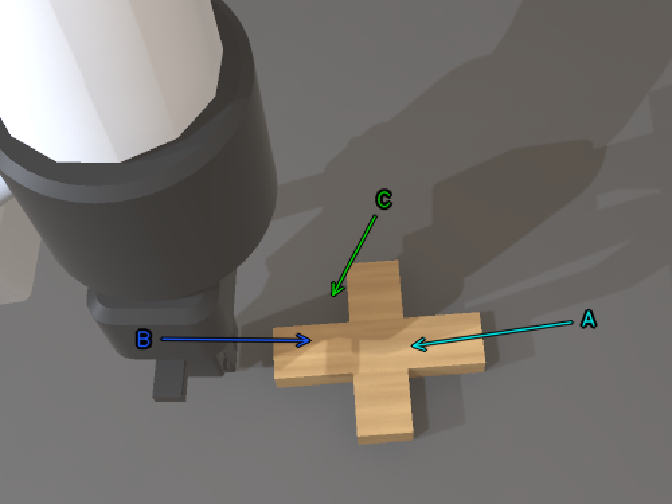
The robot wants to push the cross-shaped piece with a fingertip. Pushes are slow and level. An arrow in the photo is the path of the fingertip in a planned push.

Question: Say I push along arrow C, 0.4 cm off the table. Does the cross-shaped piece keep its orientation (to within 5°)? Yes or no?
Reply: No
